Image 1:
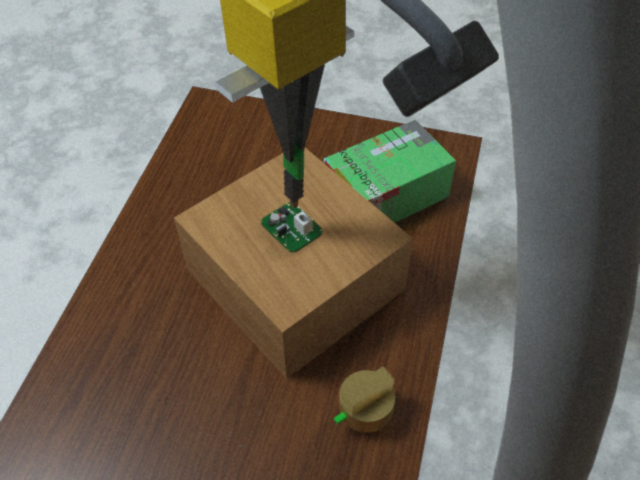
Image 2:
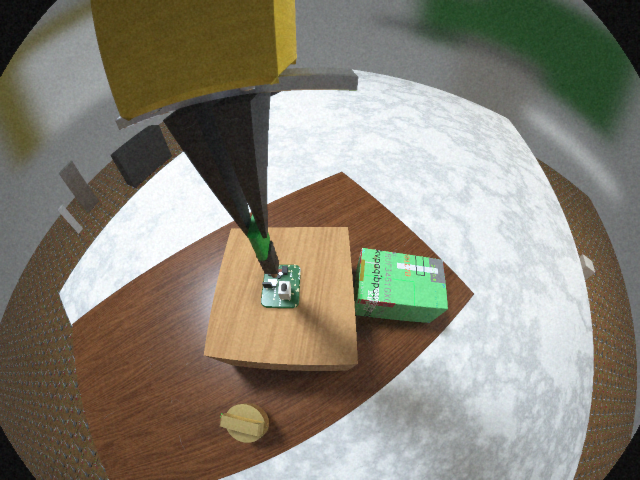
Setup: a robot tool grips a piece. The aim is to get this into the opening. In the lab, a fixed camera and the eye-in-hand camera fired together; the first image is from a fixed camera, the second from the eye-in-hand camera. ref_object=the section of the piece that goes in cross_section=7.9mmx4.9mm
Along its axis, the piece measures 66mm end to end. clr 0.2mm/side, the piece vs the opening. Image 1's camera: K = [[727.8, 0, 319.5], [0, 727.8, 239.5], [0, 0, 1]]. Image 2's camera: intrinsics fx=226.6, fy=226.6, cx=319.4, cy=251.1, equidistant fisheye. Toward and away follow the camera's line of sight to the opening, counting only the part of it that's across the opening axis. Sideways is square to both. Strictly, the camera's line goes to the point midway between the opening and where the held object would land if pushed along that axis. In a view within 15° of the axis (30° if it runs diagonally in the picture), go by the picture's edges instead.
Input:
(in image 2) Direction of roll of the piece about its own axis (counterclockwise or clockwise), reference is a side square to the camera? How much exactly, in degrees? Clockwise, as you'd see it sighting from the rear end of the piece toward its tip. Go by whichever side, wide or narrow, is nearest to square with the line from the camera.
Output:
Can't tell exactly from this view: somewhere between 47.0° clockwise and 18.0° clockwise. A closer look or another angle would help.

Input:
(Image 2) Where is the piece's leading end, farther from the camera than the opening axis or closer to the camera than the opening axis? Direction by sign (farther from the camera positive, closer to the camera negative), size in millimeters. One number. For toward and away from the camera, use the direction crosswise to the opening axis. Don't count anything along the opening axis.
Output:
5.8

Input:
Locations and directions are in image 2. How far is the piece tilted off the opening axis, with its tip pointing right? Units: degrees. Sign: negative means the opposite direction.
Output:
1.2

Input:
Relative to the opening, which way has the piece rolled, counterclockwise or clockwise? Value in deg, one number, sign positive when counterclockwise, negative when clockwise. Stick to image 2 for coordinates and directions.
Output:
0.0

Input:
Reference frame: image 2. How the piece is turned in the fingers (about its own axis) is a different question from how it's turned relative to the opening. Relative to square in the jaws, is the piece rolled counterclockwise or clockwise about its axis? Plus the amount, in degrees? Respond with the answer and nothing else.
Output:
0.0°

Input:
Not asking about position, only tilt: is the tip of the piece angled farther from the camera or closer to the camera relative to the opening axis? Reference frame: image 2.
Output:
farther

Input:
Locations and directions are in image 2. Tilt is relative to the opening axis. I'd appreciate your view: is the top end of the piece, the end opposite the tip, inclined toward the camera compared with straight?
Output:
Yes
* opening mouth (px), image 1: [303, 218]
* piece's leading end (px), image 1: [294, 204]
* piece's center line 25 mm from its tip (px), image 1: [293, 184]
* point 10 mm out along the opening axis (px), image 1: [302, 210]
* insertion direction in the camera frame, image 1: [0.01, 0.62, 0.79]
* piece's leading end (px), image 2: [274, 273]
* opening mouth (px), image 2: [283, 287]
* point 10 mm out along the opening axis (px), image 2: [282, 282]
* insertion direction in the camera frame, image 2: [0.00, 0.56, 0.83]
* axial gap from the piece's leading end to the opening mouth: 17.5 mm
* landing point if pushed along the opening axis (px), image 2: [278, 283]
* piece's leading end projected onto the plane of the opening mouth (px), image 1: [294, 218]

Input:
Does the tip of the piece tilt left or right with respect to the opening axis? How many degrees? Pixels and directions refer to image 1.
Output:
1.5° left
